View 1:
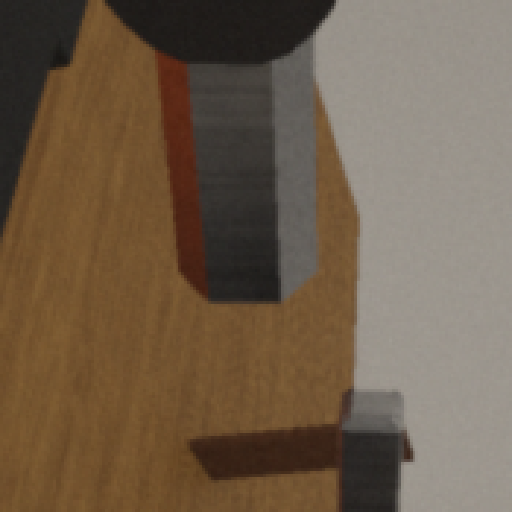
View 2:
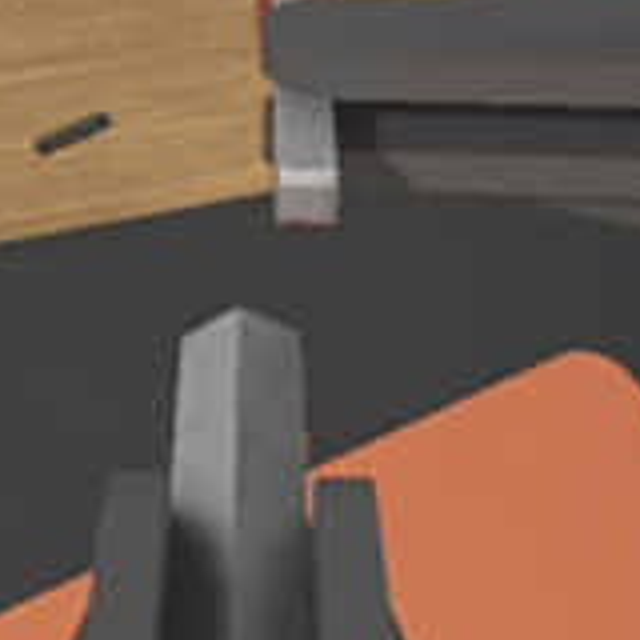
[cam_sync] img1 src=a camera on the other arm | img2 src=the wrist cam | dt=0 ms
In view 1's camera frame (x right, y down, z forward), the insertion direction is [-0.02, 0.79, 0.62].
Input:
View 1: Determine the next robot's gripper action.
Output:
Twist the held hex adapter 5° clockwise, as seen from its back end. Move the held hex adapter 12.0 mm to the right and 7.6 mm nearer to the camera. Then push it straight on.
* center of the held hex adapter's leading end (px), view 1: (248, 274)
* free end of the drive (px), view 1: (372, 402)
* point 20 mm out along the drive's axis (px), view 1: (376, 220)
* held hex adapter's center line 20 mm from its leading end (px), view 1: (236, 73)
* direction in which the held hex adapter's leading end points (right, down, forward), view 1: [-0.02, 0.79, 0.62]
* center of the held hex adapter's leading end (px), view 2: (243, 360)
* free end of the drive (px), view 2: (307, 202)
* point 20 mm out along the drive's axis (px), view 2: (313, 310)
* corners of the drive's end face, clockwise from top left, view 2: (282, 179), (333, 180), (331, 224), (281, 223)
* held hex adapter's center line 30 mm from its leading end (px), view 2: (240, 569)
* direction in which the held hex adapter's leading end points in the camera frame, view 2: [-0.01, -0.56, 0.83]
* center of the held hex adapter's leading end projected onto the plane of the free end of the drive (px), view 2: (244, 304)
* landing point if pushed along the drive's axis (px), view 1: (253, 360)
